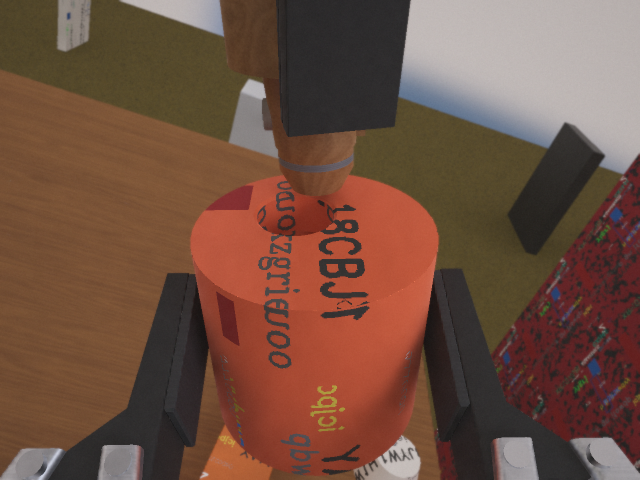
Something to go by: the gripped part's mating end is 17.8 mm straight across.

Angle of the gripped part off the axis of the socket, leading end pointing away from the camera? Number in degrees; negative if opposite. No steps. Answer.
-3
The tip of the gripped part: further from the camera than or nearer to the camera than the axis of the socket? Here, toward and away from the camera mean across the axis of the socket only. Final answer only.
Further
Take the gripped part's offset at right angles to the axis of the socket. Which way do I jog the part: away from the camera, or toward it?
toward
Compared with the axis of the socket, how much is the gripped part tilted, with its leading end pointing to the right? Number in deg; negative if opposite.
1
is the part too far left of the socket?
no
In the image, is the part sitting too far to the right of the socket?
Yes
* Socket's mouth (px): (295, 212)
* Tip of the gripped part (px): (317, 184)
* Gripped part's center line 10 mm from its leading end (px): (315, 145)
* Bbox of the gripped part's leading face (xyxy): [291, 174, 342, 196]
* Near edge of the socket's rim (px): (295, 234)
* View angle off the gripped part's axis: 65°
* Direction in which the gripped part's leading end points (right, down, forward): [0.03, 0.86, 0.52]
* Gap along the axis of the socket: 2.8 mm
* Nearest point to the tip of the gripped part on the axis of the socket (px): (295, 202)
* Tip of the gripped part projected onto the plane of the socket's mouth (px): (317, 194)
